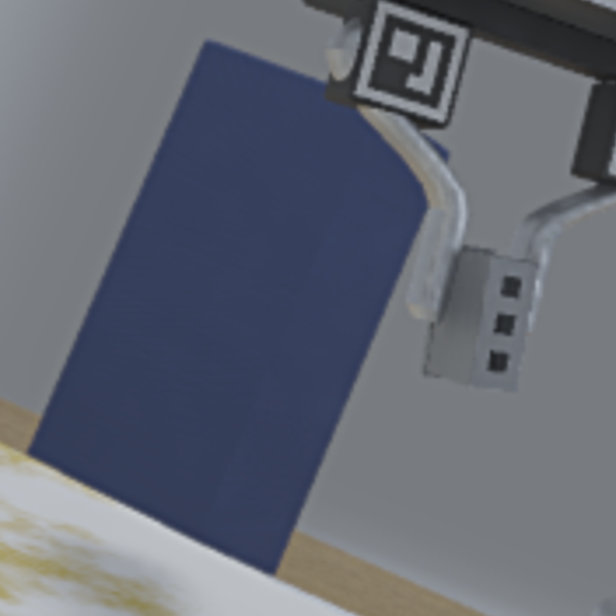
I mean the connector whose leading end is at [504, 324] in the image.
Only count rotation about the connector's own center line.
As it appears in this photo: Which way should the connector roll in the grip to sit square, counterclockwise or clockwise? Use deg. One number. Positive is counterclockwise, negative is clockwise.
-5

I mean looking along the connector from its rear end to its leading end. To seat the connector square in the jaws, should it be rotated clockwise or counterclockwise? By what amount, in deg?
Counterclockwise, 5°
